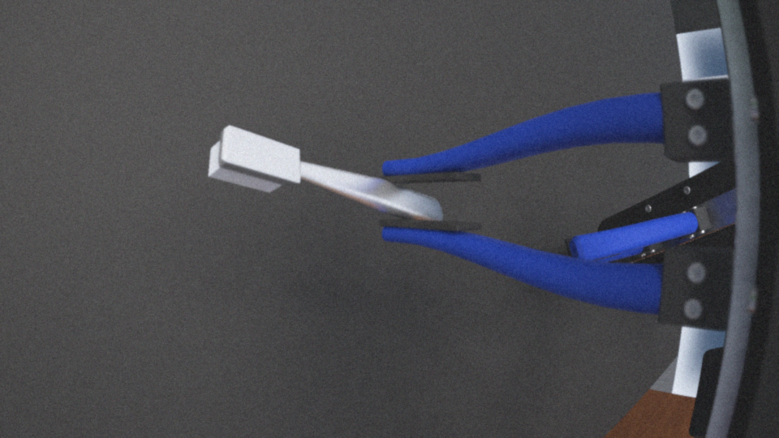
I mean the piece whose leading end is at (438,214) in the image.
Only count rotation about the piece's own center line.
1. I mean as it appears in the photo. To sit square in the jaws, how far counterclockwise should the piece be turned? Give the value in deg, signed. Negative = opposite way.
-18
